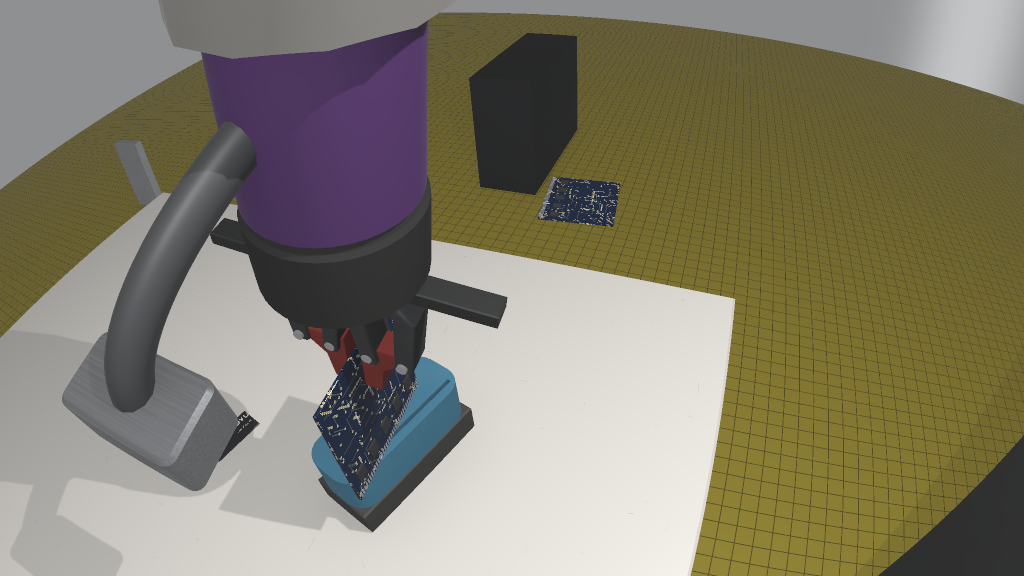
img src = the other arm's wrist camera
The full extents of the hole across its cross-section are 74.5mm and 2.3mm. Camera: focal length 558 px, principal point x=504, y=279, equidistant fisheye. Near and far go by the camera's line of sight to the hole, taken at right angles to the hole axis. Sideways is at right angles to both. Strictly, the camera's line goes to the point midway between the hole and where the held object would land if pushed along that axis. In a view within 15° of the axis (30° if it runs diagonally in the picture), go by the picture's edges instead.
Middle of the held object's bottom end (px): x=389, y=439
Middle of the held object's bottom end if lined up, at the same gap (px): x=402, y=423
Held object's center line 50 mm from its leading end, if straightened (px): x=365, y=376
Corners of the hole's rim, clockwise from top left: x=352, y=471, x=446, y=380, x=449, y=382, x=355, y=474
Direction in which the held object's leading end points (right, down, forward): [0.06, 0.76, 0.65]
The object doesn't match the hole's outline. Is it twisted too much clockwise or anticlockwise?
anticlockwise
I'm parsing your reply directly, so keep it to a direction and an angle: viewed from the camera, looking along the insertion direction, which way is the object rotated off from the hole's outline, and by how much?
counterclockwise 21°
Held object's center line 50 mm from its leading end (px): x=365, y=376
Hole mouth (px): x=402, y=425
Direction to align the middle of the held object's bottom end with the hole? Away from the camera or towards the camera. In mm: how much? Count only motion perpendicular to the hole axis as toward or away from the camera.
Away, 6.7 mm
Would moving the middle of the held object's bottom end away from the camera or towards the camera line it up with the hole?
Away
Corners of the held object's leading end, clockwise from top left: x=414, y=386, x=417, y=387, x=362, y=497, x=360, y=496
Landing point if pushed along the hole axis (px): x=390, y=440
